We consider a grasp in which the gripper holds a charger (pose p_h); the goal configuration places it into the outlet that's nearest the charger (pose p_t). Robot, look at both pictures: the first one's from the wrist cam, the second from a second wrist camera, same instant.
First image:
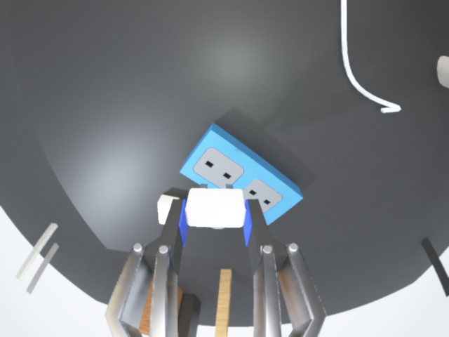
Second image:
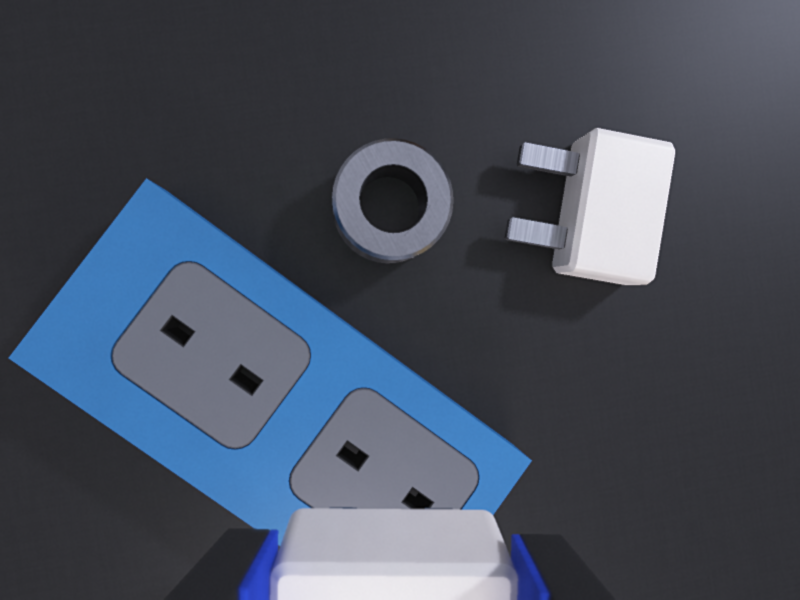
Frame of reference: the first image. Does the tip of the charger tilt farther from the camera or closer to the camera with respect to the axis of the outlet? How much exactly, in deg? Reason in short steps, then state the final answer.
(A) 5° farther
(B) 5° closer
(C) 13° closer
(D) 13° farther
If it were straight, the charger would be seen about 38° from end-on
It's seen about 33° from end-on
Its tail end leans 38 - 33 = 5° closer to the camera, so its tip points farther from the camera
Answer: A
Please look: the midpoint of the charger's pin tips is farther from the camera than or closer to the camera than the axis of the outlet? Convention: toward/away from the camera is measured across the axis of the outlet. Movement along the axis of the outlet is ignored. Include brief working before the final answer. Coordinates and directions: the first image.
The first image: tip at (216, 185), outlet at (218, 170)
The second image: tip at (390, 515), outlet at (385, 479)
Let g be the gap along the axis, d the offset away from the first image's camera, and s the offset to the right in the first image
s ≈ 0.5 mm
In the first image it looks 13.6 mm out along the axis: 0.54 g + 0.84 d = 13.6
In the second image it looks 8.1 mm out along the axis: 0.28 g - 0.89 d - 0.36 s = 8.1
Solving: g = 26.6 mm, d = -0.9 mm
Answer: Closer
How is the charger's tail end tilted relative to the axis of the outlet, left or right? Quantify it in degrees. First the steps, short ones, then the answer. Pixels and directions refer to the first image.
Tip at (216, 185)
30 mm back along its center line: (215, 207)
If it were straight, that would be at (213, 209)
The difference has a component of 2.3 px right
At about 1.33 px/mm, that's 2.3 / 1.33 = 1.7 mm
Its tail end leans asin(1.7 / 30) = 3° that way, so its tip points left
Answer: Right, 3°
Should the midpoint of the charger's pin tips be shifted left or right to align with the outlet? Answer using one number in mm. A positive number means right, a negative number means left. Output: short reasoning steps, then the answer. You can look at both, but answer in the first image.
Tip at (216, 185), outlet at (218, 170)
Gap along the axis ≈ 26.5 mm
Pushed straight in, it lands at (219, 169)
Its miss has a component of 0.5 px right
Scale that way ≈ 1.0 px/mm
Offset = 0.5 / 1.0 = 0.5 mm
Answer: -0.5
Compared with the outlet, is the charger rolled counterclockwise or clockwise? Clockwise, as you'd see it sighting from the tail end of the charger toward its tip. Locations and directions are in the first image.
Counterclockwise
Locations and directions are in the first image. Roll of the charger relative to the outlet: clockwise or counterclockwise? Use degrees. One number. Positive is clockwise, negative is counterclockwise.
-36
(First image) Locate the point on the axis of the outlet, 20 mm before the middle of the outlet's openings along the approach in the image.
(216, 181)
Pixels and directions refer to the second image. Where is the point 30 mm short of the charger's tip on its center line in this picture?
(393, 581)
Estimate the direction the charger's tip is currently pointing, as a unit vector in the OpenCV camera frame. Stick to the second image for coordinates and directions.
[-0.03, -0.09, 1.00]
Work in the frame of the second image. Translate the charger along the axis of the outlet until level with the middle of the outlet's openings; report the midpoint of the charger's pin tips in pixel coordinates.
(383, 482)
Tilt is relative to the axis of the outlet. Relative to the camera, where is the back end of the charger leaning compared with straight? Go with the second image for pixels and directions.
Away from the camera
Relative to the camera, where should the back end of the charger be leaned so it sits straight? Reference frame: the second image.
Toward the camera
